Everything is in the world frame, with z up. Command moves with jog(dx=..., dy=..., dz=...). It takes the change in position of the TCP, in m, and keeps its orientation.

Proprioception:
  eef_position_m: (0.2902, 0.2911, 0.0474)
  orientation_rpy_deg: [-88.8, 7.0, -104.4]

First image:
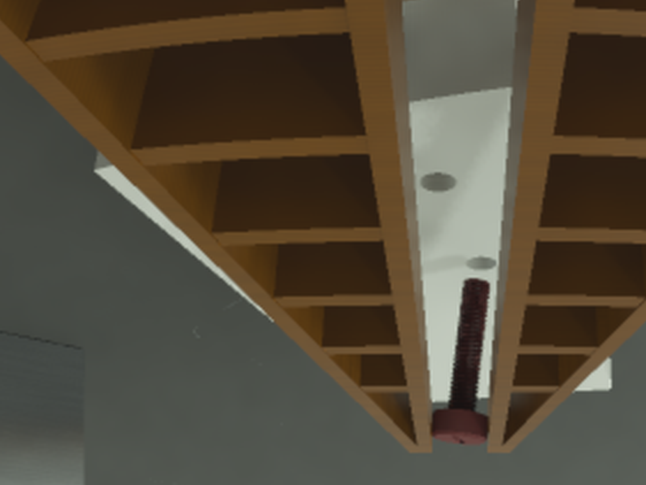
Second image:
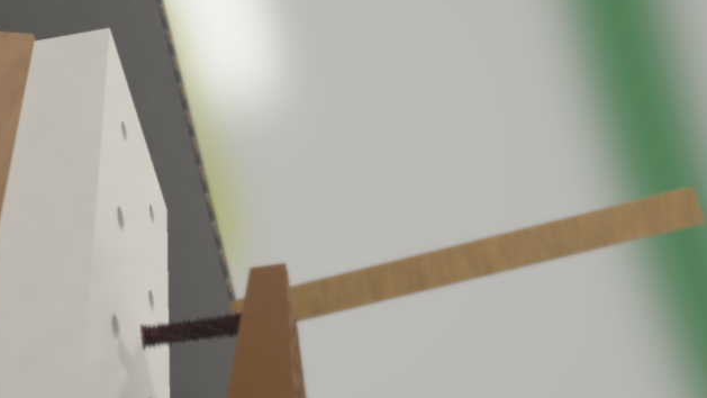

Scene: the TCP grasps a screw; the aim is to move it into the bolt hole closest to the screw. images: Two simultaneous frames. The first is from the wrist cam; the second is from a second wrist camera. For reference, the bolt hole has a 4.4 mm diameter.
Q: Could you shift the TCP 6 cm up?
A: jog(dx=0.0000, dy=0.0000, dz=0.0600)
